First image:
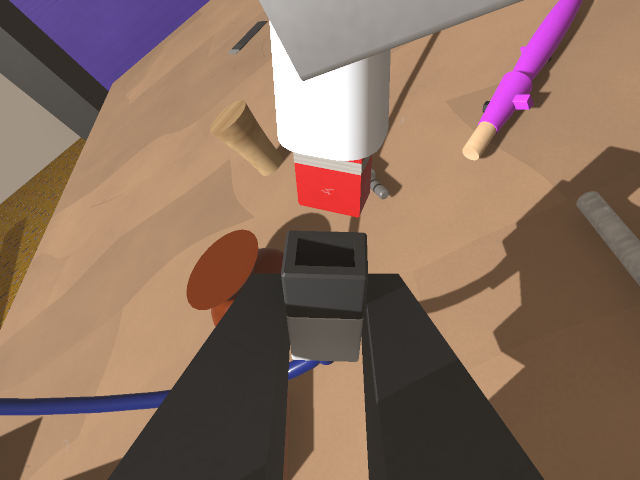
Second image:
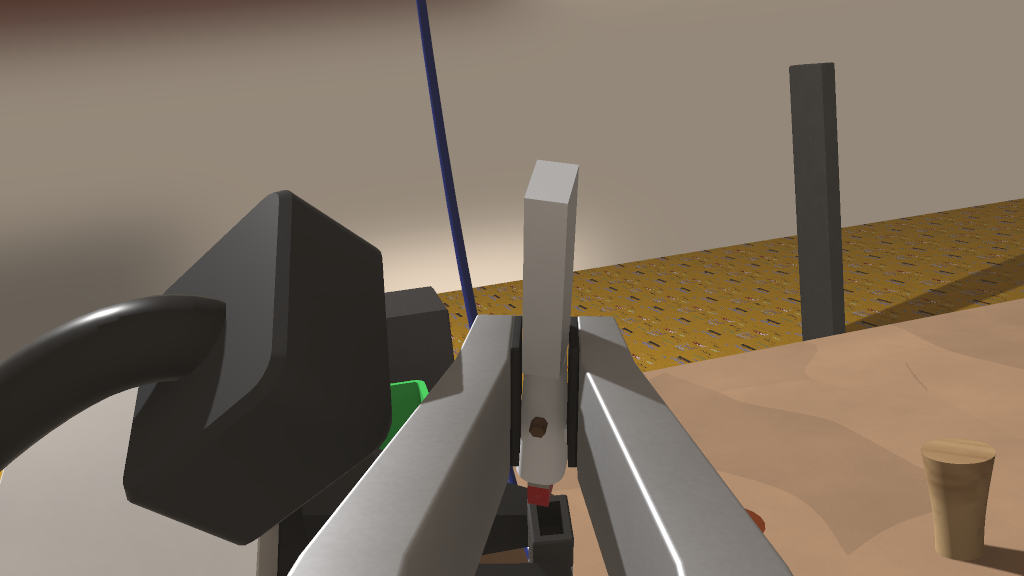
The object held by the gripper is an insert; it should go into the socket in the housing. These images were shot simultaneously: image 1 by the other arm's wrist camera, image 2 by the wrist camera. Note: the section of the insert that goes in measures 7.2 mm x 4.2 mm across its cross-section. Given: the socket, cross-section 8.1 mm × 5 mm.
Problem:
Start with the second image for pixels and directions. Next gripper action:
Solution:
Twist the insert 17° counterclockwise, as seen from its tail end. Shift the insert 0.2 cm right and 0.1 cm away from the camera. Then guide it straight in.
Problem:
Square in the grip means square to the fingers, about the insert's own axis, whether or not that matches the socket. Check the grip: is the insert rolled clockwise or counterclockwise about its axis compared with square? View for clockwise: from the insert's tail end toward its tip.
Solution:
Clockwise
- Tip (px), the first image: x=334, y=200
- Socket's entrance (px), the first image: x=325, y=251
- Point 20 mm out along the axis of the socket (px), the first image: x=324, y=125
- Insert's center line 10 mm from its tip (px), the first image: x=332, y=122
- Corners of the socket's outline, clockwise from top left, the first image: x=297, y=237, x=354, y=239, x=355, y=267, x=294, y=265
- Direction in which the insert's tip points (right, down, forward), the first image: [0.03, 0.69, 0.73]
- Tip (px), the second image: x=541, y=491
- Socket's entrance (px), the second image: x=550, y=518
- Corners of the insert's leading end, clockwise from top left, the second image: x=534, y=475, x=554, y=478, x=548, y=507, x=527, y=504
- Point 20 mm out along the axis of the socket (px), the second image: x=550, y=459
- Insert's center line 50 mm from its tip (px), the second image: x=547, y=307
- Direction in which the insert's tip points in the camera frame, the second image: [0.00, 0.75, 0.66]
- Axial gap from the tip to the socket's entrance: 1.1 cm
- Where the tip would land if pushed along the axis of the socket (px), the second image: x=541, y=523
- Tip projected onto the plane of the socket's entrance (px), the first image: x=333, y=263
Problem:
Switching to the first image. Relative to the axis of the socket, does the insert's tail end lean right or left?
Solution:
Left
